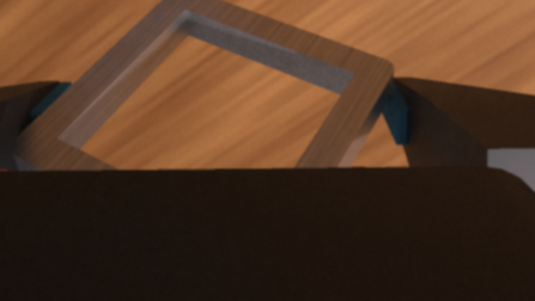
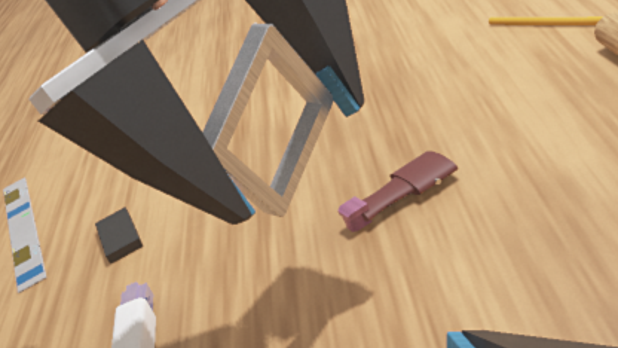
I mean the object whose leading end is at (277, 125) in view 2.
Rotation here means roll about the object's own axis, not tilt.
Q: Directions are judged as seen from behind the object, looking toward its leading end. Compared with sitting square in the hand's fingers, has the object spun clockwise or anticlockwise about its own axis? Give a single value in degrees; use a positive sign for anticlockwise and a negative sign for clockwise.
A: -30

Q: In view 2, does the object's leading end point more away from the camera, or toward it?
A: toward
